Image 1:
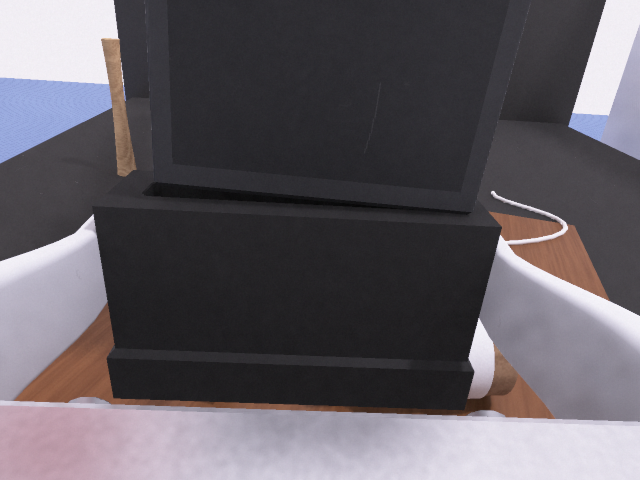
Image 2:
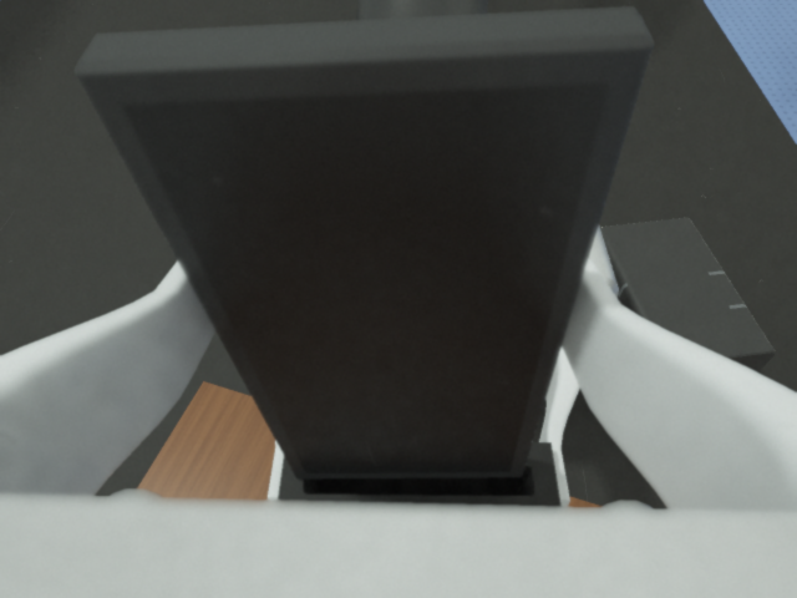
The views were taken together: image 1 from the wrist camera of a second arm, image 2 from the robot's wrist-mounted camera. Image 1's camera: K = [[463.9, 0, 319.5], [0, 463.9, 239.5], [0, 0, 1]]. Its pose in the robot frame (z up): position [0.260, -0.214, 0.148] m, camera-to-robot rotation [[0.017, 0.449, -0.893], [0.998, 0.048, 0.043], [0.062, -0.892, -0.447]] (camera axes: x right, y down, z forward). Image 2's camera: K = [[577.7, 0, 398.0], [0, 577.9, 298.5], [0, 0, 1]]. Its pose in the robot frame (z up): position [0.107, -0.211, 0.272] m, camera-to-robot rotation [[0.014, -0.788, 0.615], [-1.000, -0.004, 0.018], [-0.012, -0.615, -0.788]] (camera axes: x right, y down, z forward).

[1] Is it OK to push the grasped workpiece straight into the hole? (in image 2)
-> Not yet. Tilt the grasped workpiece's tail end 3° right, pivoting on its tip. Move the grasped workpiece 3 mm right and 3 mm to the near side. Then slide it straight in.
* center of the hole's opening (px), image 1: (302, 196)
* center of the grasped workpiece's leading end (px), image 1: (316, 195)
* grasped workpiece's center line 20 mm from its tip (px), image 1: (327, 95)
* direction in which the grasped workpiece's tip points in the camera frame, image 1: [-0.11, 0.89, 0.44]
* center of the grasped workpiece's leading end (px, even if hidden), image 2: (407, 465)
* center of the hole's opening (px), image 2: (418, 479)
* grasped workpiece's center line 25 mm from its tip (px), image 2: (403, 427)
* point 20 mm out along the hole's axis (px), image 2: (419, 451)
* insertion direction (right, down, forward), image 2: [0.01, 0.60, 0.80]
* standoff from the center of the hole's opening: 2 mm
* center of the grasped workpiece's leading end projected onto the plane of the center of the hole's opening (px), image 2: (407, 467)
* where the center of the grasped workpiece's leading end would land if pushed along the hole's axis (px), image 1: (316, 202)
